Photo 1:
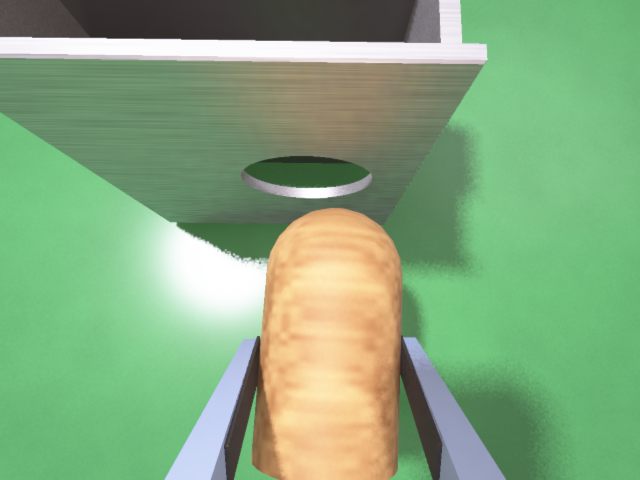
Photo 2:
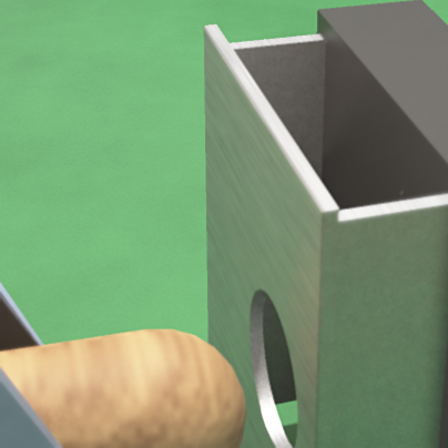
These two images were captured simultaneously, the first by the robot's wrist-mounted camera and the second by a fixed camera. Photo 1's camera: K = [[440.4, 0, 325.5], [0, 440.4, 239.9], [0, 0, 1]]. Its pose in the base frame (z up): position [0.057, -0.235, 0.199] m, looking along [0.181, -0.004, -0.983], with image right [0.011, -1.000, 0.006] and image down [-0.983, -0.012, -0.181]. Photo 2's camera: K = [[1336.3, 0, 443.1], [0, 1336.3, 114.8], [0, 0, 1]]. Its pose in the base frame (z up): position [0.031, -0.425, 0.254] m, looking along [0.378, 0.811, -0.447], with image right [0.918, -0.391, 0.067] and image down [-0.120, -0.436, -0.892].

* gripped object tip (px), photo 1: [337, 211]
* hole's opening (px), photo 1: [307, 179]
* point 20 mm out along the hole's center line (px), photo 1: [305, 262]
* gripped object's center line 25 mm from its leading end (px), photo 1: [331, 318]
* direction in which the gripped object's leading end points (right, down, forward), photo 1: [0.06, -0.98, 0.18]
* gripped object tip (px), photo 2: [242, 402]
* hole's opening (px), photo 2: [272, 372]
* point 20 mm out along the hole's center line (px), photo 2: [165, 393]
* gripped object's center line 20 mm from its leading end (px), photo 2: [129, 422]
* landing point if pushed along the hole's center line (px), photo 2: [284, 394]
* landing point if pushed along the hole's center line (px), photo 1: [337, 179]
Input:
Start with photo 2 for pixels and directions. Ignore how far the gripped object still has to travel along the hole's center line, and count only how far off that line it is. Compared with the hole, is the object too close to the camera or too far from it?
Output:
Too close
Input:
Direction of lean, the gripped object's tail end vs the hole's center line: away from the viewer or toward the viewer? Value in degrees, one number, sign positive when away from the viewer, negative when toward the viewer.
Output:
2
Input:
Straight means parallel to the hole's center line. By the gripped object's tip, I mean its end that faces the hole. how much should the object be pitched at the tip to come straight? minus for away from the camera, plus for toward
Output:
-2°
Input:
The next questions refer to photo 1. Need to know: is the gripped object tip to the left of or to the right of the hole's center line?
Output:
right
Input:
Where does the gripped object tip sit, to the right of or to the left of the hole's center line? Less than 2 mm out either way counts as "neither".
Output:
right
